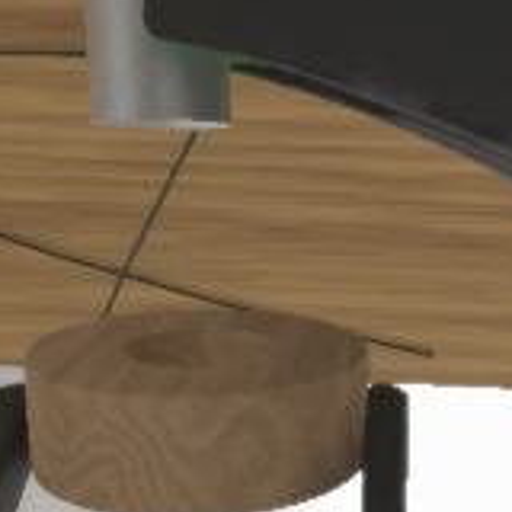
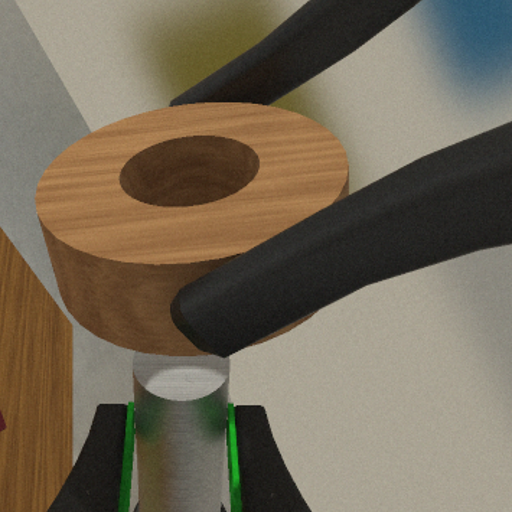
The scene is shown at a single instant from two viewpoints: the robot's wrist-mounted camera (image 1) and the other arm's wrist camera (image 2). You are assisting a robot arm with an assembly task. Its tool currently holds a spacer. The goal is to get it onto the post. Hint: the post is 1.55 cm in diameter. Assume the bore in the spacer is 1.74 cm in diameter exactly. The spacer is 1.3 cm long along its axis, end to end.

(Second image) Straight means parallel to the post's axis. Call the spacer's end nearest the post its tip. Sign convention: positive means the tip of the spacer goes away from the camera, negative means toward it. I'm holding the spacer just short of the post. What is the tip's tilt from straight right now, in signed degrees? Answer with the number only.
-1.6
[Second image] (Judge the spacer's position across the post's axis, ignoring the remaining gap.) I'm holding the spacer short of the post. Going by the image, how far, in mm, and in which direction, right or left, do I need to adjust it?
2.6 mm, left
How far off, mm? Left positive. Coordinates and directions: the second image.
-2.6 mm
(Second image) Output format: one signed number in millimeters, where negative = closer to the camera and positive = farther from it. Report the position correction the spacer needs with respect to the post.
4.0
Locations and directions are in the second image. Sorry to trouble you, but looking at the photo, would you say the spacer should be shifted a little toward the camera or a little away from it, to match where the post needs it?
away
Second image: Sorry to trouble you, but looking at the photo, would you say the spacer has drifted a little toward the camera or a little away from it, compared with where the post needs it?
toward
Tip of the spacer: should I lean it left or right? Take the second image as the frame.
Left.
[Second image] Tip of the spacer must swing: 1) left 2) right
1
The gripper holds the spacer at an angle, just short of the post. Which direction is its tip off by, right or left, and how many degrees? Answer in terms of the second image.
Right, 7.7 degrees
